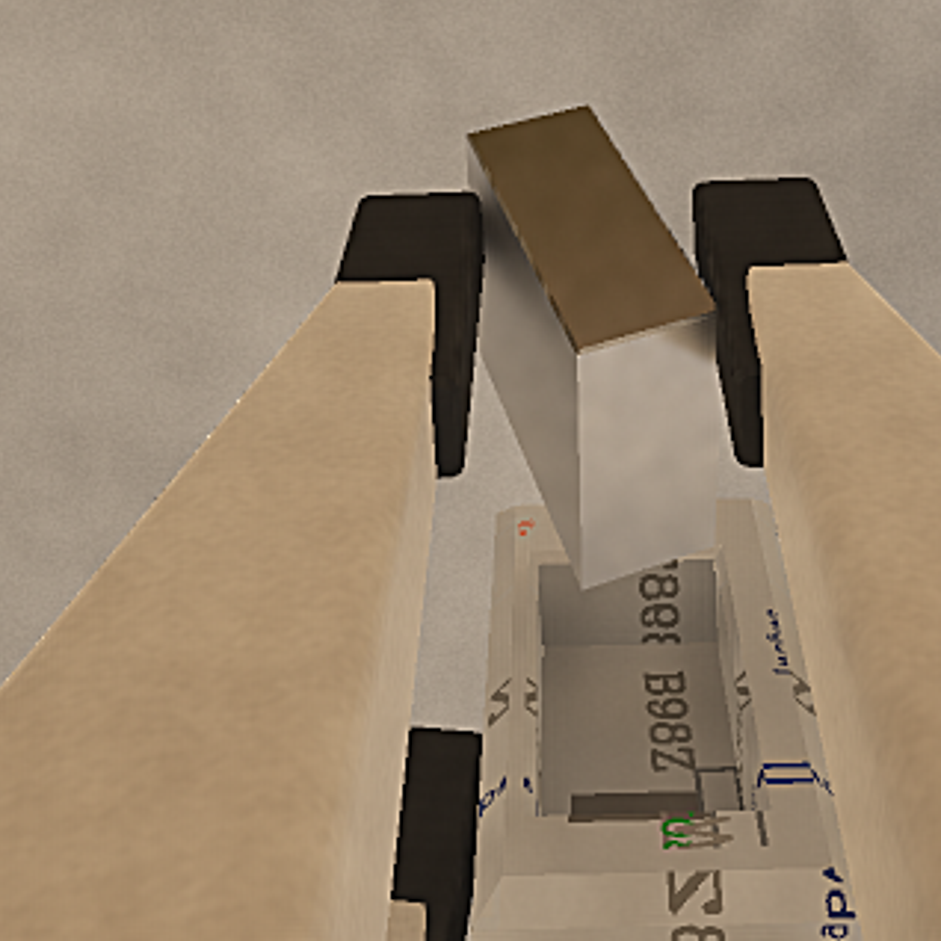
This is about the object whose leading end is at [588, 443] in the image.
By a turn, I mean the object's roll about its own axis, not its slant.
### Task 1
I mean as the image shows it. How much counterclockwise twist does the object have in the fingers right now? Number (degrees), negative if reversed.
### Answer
19
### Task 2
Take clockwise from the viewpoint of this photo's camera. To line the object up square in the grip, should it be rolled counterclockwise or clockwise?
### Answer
Clockwise
